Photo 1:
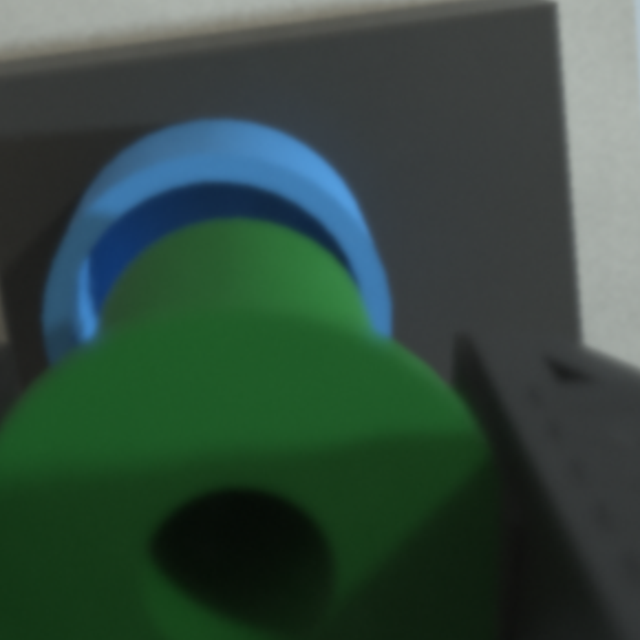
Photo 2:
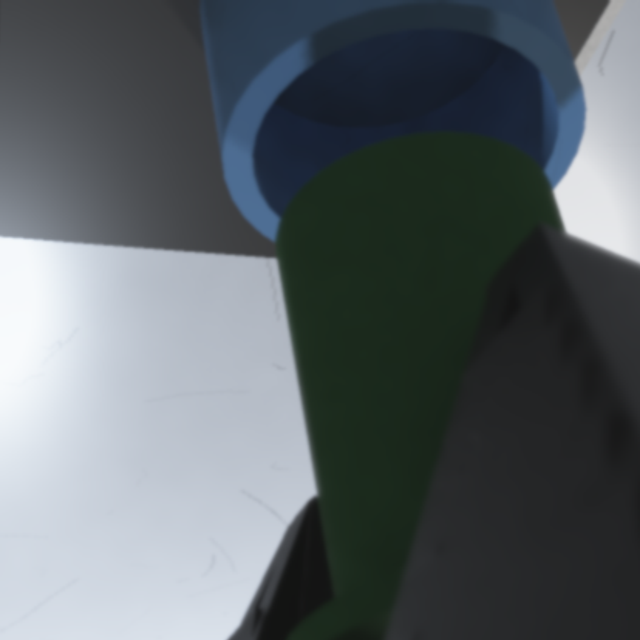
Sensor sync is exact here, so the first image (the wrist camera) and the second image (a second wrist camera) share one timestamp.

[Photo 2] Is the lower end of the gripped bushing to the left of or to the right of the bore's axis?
left
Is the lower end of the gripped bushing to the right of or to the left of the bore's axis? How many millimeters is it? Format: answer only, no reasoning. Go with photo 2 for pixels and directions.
1 mm left
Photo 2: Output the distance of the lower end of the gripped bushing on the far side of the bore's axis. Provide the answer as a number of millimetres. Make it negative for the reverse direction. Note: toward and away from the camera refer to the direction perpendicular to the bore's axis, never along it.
1
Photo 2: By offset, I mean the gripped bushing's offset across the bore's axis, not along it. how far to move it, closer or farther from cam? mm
closer, 1 mm
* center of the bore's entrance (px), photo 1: [217, 323]
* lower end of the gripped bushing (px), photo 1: [233, 354]
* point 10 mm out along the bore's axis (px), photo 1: [216, 368]
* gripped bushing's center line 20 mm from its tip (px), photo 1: [236, 470]
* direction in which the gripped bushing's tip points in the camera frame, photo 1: [-0.01, -0.22, 0.98]
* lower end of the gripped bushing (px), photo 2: [417, 234]
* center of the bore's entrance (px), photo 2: [409, 154]
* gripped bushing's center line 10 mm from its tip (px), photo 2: [444, 345]
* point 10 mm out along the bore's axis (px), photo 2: [434, 258]
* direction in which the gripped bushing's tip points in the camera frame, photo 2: [-0.22, -0.88, 0.41]
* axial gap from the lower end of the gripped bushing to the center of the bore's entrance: 7 mm
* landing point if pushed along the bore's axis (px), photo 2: [400, 164]
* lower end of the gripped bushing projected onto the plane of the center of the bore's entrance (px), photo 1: [233, 324]
